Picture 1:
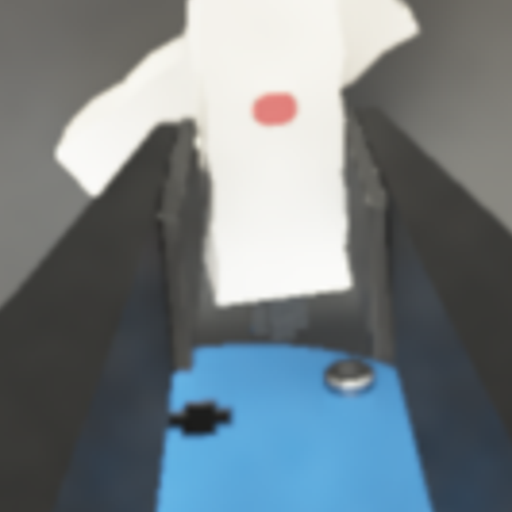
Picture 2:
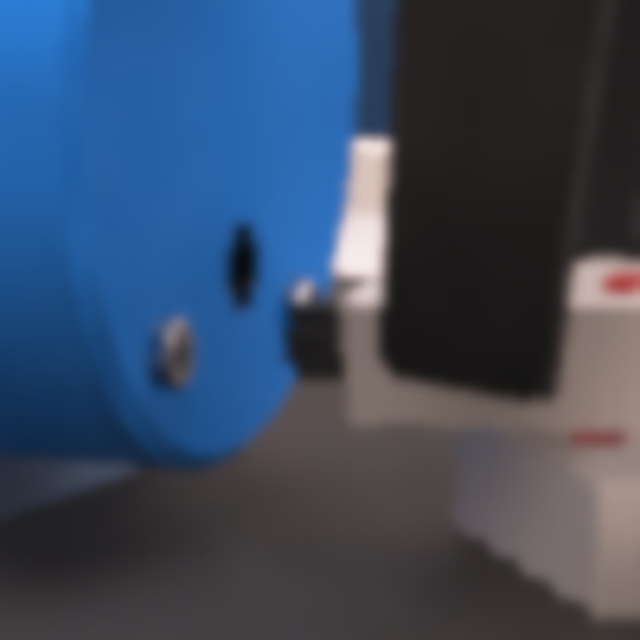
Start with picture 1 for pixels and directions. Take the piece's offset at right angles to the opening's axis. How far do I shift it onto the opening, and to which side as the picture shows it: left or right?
10.8 mm to the left
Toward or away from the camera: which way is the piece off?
Away from the camera
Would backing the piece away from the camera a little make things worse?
Yes
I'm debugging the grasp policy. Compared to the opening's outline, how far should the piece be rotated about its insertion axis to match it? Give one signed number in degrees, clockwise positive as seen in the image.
9°
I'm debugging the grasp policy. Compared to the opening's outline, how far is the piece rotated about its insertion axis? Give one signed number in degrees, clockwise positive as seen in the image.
-9°
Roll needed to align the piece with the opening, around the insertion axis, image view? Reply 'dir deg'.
cw 9
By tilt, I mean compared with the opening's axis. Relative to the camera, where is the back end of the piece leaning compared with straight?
Toward the camera
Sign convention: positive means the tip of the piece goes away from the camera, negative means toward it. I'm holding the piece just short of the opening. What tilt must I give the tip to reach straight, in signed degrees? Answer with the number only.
-3
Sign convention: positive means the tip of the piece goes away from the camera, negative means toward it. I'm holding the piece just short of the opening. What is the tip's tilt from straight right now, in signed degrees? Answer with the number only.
3
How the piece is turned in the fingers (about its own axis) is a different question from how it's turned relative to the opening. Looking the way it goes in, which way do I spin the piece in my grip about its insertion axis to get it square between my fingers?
Clockwise
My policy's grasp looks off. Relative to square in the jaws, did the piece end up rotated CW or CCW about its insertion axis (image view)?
CCW
